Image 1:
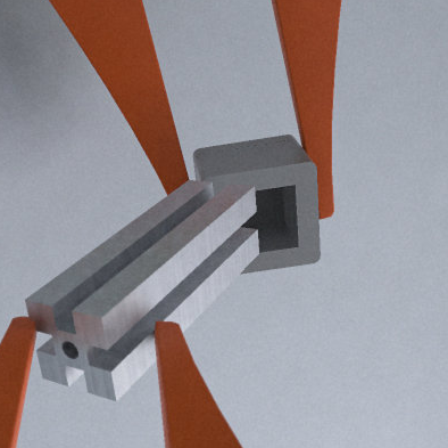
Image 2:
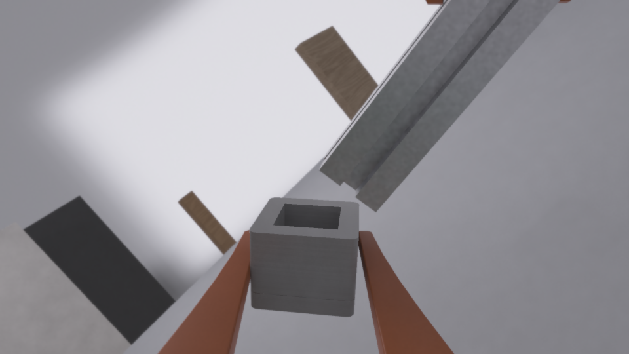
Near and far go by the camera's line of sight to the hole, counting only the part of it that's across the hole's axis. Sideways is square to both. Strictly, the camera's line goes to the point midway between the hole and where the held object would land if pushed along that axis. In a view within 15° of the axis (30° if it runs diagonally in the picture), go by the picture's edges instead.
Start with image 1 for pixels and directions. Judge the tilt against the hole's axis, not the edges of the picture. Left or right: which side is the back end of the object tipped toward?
Left
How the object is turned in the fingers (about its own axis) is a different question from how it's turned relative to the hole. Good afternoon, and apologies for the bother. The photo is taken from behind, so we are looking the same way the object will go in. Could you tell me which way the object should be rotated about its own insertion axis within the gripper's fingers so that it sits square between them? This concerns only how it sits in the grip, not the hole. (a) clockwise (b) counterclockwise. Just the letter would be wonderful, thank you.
a
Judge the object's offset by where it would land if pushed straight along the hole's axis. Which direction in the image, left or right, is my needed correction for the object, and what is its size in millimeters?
Right, 10 mm
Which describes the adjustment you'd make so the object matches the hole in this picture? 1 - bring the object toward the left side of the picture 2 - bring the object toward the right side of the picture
2
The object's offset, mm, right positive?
-10 mm
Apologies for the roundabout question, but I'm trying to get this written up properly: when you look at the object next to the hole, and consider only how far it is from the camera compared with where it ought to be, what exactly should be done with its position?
Move it farther from the camera
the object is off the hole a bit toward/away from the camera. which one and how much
toward, 14 mm
